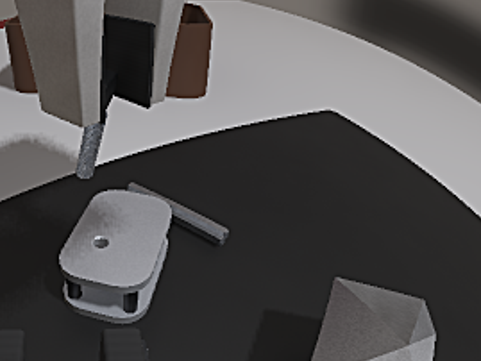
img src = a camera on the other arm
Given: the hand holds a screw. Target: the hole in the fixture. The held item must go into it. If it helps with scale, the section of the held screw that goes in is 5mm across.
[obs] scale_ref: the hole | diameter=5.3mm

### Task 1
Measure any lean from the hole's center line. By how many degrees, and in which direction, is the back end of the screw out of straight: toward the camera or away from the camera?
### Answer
13°, toward the camera
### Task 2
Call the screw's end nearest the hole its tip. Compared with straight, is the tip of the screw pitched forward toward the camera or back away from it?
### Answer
The tip is pitched back away from the camera.
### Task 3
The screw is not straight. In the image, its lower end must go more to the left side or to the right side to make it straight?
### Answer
right
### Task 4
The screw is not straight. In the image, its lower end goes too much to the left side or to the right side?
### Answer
left
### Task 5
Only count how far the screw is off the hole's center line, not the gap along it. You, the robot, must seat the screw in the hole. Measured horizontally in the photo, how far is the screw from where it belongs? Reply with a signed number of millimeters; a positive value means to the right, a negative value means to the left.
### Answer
-4 mm
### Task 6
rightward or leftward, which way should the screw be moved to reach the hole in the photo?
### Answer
rightward
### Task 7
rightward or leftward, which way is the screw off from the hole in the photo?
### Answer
leftward
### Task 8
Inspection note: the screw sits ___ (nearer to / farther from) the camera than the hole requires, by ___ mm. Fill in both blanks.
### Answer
Nearer to, 4 mm
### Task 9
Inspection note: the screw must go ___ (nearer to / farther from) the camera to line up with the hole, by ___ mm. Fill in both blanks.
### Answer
Farther from, 4 mm
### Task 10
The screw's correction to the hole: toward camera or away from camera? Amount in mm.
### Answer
Away from camera, 4 mm.
